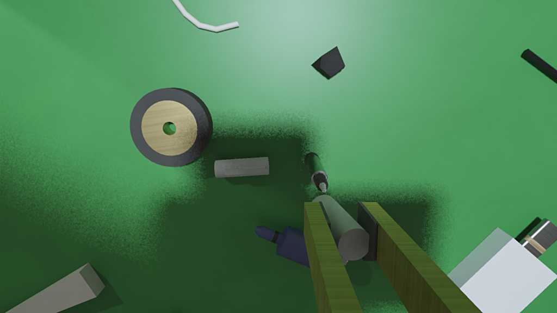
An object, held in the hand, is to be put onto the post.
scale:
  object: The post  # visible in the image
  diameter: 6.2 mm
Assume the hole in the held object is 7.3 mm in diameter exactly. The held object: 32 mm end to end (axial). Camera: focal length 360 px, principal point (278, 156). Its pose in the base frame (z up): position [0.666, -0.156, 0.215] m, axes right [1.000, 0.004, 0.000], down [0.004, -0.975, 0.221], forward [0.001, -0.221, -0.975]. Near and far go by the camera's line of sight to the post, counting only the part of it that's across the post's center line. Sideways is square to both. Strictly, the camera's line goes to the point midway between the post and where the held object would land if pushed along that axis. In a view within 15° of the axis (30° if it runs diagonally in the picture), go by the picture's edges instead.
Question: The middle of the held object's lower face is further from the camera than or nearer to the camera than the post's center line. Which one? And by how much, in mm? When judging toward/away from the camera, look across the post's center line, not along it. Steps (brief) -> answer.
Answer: Leading end at (322, 207), post at (324, 190)
Gap along the axis ≈ 21.5 mm
Pushed straight on, it lands at (317, 190)
Its miss has a component of 2.6 px nearer to the camera
Scale that way ≈ 2.14 px/mm
Offset = 2.6 / 2.14 = 1.2 mm
Answer: 1.2 mm nearer
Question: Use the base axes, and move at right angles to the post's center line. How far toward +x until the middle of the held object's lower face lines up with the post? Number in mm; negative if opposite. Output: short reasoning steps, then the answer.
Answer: Move to the right ≈ 2.9 mm, along [0.93, 0.36, 0.00]
Move further from the camera ≈ 1.2 mm, along [0.36, -0.93, 0.00]
x: 2.9 × 0.93 + 1.2 × 0.36 = 3.1 mm
Answer: 3.1
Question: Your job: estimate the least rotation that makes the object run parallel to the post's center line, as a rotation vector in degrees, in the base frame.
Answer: [0, -11, 0]
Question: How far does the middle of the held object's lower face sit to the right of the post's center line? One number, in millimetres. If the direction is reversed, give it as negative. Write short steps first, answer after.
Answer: Leading end at (322, 207), post at (324, 190)
Gap along the axis ≈ 21.5 mm
Pushed straight on, it lands at (317, 190)
Its miss has a component of 6.6 px to the left
Scale that way ≈ 2.25 px/mm
Offset = 6.6 / 2.25 = 2.9 mm
Answer: -2.9
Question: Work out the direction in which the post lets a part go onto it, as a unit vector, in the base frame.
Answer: [0.00, 0.00, -1.00]
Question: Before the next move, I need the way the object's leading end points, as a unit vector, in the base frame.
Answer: [-0.19, 0.00, -0.98]
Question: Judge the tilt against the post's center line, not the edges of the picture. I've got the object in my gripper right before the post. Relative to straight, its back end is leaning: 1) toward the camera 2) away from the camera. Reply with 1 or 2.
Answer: 2
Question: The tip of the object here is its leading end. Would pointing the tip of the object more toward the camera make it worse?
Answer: Yes
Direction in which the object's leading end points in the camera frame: [-0.19, -0.22, 0.96]
